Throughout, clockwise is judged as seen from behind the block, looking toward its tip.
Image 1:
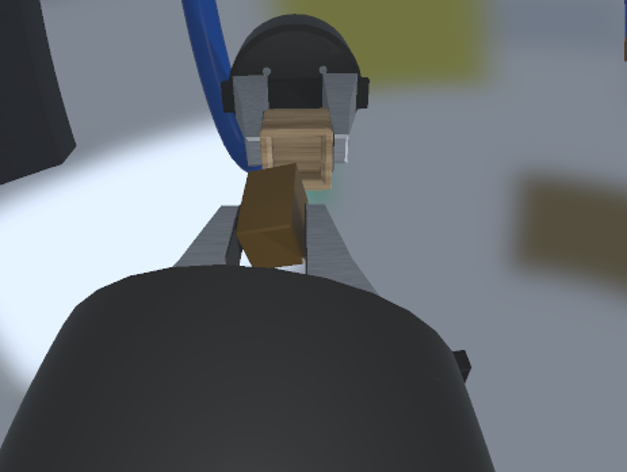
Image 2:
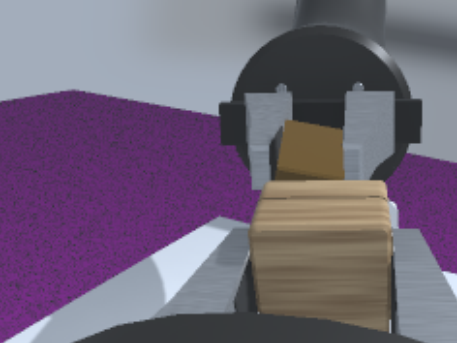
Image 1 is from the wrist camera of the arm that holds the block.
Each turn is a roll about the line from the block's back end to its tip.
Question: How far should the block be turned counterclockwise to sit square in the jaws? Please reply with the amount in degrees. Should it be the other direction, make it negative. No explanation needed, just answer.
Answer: -13
